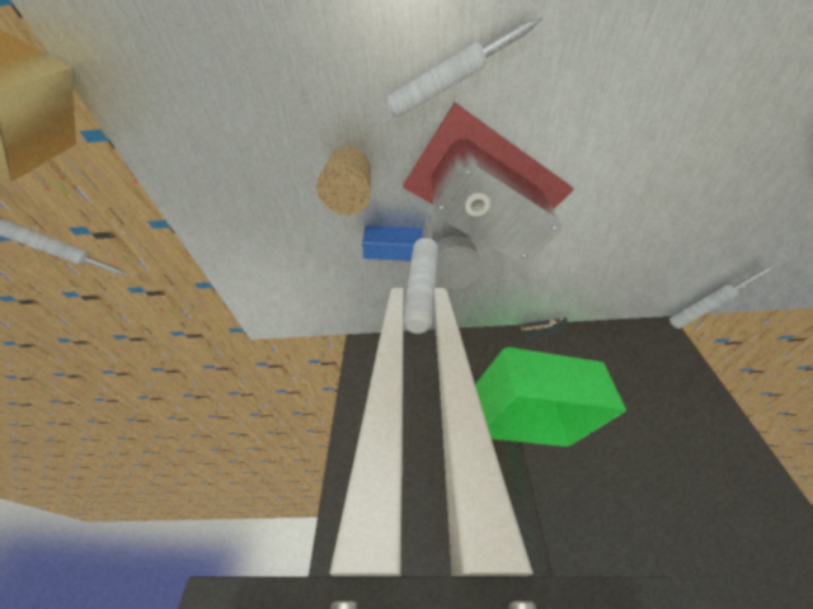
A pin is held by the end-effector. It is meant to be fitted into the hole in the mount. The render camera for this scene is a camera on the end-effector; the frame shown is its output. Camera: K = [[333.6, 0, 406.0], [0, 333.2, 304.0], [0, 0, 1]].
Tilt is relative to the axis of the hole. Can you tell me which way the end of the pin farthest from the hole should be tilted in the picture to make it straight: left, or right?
Right
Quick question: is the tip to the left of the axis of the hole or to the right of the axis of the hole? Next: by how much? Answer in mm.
Left, 27 mm
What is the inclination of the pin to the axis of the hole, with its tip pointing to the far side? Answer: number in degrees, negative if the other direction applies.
2.9
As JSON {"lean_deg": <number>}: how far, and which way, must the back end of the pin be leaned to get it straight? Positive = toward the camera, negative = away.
{"lean_deg": -2.9}
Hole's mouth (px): (477, 205)
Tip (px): (429, 216)
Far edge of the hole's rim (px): (478, 211)
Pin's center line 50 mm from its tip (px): (422, 272)
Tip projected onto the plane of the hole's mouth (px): (429, 211)
